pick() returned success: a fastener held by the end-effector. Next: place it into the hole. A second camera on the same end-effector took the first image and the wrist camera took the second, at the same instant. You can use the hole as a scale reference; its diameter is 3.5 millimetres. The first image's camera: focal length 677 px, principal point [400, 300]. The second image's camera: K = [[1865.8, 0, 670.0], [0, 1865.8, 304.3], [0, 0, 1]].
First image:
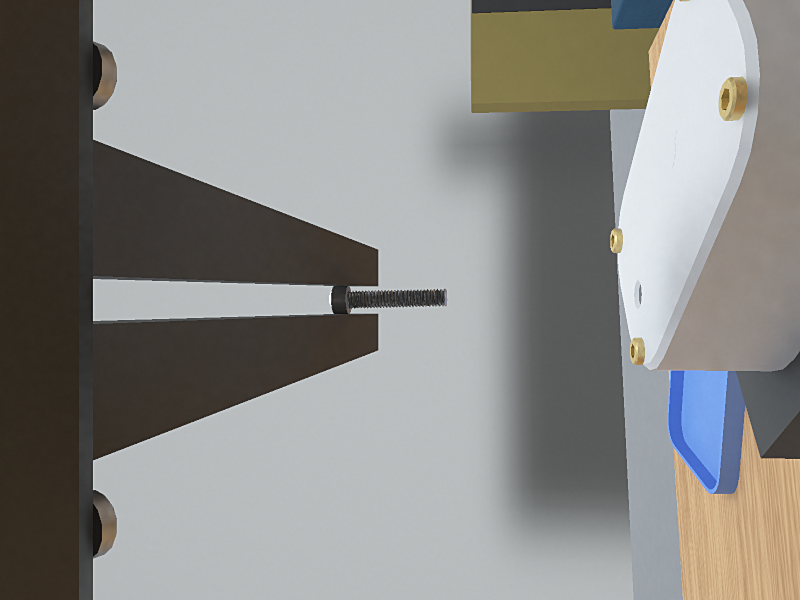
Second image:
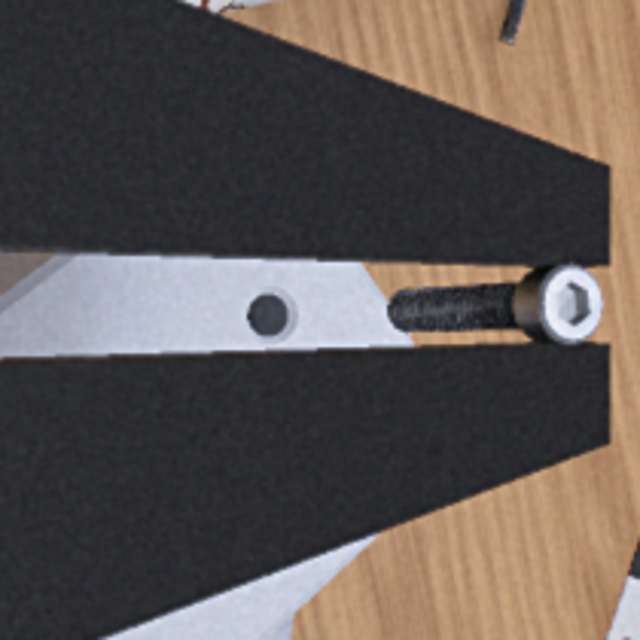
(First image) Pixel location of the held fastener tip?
[446, 297]

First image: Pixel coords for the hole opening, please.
[637, 294]

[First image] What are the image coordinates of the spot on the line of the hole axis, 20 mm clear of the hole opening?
[512, 294]

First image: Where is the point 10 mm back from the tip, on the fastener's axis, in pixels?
[384, 299]

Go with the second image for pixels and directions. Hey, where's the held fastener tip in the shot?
[405, 310]

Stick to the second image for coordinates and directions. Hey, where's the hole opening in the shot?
[270, 315]

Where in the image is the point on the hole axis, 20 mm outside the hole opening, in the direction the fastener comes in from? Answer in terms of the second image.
[385, 316]

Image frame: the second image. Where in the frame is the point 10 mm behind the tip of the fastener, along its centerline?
[490, 307]

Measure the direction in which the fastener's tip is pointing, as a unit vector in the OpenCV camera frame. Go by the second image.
[-0.63, 0.02, 0.78]

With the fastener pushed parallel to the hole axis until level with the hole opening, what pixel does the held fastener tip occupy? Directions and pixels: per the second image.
[222, 309]

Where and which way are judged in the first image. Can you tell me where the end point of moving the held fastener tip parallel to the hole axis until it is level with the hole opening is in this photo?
[644, 297]

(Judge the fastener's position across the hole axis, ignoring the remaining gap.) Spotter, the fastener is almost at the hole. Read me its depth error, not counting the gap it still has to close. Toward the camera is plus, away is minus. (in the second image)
+4.0 mm

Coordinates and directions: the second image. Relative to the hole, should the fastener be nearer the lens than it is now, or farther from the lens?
Farther

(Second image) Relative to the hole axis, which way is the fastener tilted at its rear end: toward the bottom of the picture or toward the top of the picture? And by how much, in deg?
1° up

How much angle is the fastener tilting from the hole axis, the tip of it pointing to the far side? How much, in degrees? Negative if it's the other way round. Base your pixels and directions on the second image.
-3

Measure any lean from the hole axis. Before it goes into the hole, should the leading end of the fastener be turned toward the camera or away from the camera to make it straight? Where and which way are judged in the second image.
away
